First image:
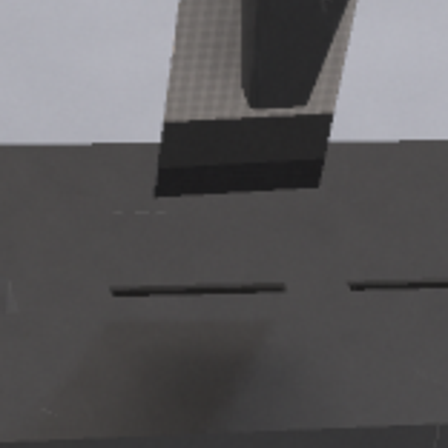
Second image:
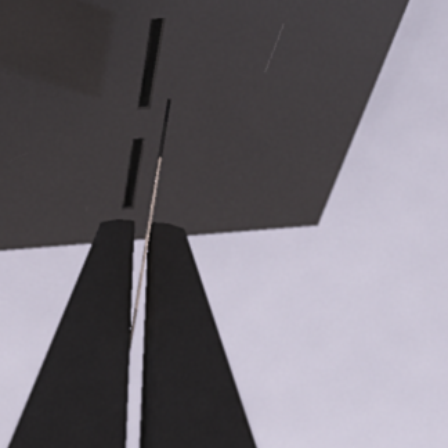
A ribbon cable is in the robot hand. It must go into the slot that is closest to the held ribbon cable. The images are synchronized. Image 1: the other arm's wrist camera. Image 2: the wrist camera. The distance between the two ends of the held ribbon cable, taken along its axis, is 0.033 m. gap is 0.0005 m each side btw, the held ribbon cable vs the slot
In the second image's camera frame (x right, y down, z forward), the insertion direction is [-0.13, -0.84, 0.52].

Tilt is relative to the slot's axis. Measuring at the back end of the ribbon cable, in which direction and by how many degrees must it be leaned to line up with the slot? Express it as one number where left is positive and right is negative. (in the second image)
-15°
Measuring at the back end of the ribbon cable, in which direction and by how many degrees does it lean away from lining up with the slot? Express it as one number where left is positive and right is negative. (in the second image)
+15°
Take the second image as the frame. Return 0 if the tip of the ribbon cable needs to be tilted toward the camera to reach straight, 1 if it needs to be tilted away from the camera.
0
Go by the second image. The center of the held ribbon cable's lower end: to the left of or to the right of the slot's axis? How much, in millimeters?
left, 0.6 mm
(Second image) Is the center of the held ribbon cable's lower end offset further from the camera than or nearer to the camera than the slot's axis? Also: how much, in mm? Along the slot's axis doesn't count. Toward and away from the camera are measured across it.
further, 2.6 mm
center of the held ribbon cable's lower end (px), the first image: [236, 191]
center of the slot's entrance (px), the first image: [199, 289]
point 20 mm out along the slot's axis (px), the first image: [219, 110]
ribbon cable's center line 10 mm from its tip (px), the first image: [249, 116]
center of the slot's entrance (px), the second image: [150, 66]
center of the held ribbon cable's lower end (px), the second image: [162, 142]
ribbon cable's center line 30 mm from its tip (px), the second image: [132, 328]
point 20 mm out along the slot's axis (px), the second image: [175, 183]
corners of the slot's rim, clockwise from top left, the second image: [152, 20], [163, 19], [148, 107], [138, 108]
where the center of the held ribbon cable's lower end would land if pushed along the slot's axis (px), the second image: [148, 79]
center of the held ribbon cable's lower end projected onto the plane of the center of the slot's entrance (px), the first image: [224, 288]
